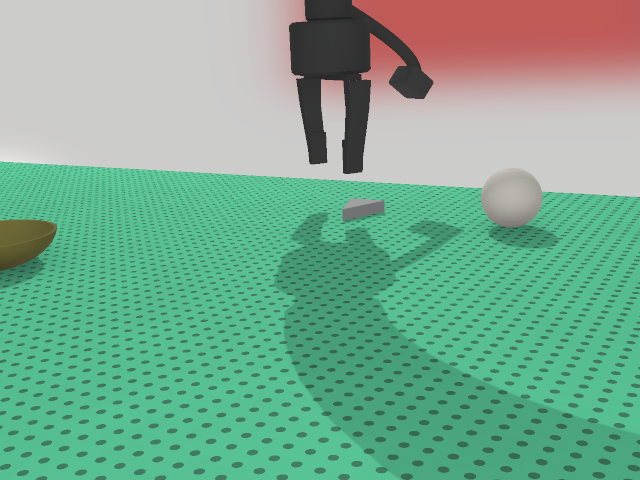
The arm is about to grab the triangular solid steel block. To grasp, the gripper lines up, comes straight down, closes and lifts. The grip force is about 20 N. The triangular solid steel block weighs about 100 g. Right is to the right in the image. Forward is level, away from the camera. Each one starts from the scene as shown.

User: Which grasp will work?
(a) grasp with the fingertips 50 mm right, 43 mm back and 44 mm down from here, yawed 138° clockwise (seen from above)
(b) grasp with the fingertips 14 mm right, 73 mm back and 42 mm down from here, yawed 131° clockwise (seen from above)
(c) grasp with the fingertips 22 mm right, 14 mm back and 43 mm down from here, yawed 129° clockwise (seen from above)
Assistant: (c)

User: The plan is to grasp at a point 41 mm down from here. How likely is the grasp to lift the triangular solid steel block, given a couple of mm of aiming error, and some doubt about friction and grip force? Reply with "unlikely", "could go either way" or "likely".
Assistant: unlikely

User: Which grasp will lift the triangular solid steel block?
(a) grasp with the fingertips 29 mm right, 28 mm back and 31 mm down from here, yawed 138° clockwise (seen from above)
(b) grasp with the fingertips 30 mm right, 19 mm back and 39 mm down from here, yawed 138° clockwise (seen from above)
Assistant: (b)

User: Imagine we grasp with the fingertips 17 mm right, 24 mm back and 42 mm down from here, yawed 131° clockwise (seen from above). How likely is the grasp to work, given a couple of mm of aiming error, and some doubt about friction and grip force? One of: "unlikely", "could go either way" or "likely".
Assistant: likely
